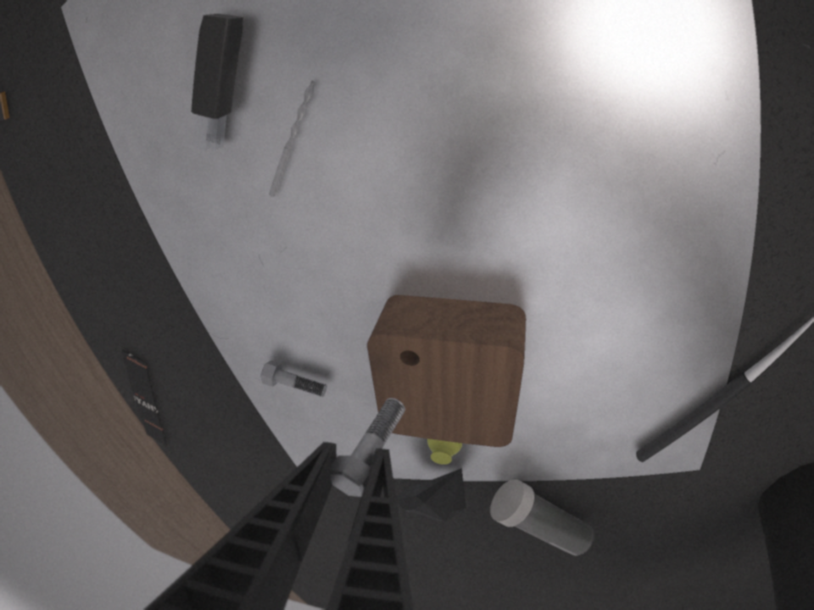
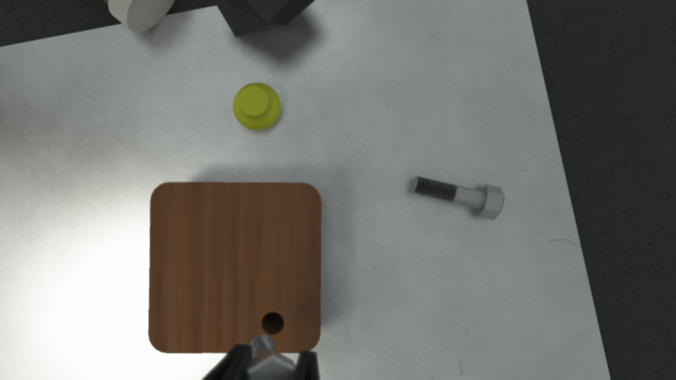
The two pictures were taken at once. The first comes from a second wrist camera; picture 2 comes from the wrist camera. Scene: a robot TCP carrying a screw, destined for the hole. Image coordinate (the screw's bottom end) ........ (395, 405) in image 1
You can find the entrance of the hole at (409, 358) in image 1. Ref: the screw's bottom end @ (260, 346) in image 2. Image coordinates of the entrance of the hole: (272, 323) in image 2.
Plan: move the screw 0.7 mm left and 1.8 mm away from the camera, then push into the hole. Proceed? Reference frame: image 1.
Not yet. Swing the screw's back end 10.4° right and 3.2° towards the camera, pivoting on its leading end. Then make that move, and slide it straight in.
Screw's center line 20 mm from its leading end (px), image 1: (370, 446)
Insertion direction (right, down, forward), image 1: [0.23, -0.59, 0.77]
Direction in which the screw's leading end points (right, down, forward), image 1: [0.41, -0.57, 0.71]
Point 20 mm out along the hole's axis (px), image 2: (267, 336)
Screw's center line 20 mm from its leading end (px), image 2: (266, 364)
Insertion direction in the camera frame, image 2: [-0.03, 0.04, 1.00]
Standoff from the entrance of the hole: 27.1 mm
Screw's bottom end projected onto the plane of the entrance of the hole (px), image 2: (269, 327)
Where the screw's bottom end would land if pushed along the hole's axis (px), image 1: (412, 355)
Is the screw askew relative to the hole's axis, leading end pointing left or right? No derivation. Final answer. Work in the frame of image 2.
Left
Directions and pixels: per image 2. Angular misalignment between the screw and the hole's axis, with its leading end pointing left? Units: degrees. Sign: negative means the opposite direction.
10.9
